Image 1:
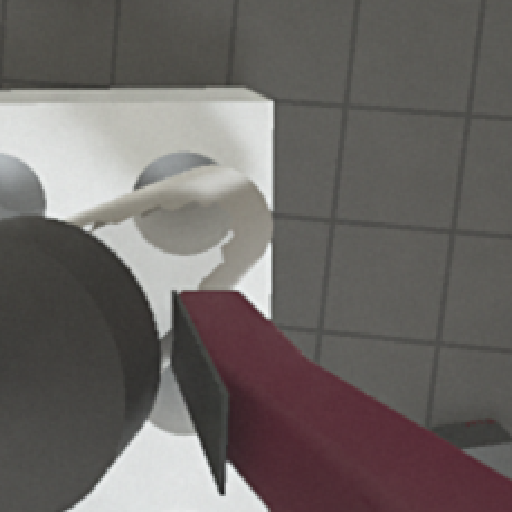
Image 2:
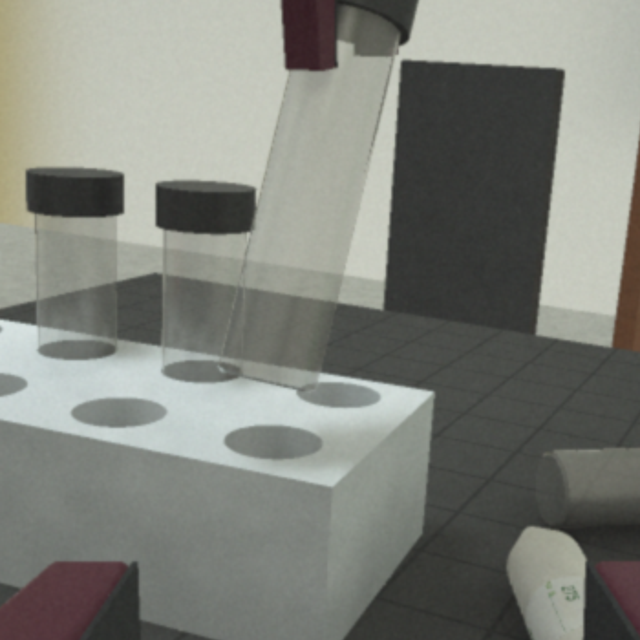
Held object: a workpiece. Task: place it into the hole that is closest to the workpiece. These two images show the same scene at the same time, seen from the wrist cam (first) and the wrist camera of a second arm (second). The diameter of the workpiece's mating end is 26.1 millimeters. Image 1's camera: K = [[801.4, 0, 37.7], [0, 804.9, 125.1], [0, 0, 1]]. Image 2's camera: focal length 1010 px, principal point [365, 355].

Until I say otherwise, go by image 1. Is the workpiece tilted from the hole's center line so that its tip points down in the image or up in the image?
Down
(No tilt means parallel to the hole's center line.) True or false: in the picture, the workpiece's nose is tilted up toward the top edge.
False
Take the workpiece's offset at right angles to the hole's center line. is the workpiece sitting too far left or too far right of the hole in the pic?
too far right
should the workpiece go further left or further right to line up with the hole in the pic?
further left
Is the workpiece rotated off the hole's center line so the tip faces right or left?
Right
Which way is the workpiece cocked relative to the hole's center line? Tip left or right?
Right
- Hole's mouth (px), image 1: [183, 204]
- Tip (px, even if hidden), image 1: [214, 221]
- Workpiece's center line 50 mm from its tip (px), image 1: [150, 265]
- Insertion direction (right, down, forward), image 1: [0.11, -0.12, 0.99]
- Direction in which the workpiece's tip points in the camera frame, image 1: [0.42, -0.04, 0.90]
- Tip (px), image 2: [266, 381]
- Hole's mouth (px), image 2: [273, 441]
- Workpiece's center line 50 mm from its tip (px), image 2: [310, 195]
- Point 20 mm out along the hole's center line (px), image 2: [276, 370]
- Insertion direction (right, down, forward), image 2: [-0.06, 0.96, 0.26]
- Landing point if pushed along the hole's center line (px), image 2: [263, 448]
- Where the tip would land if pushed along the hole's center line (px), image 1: [207, 204]
